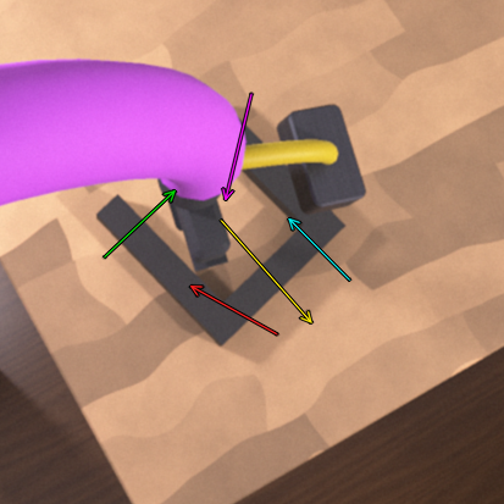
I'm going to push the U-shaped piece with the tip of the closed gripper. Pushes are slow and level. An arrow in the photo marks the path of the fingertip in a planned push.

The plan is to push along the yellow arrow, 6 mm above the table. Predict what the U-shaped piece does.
It slides along with almost no turn.
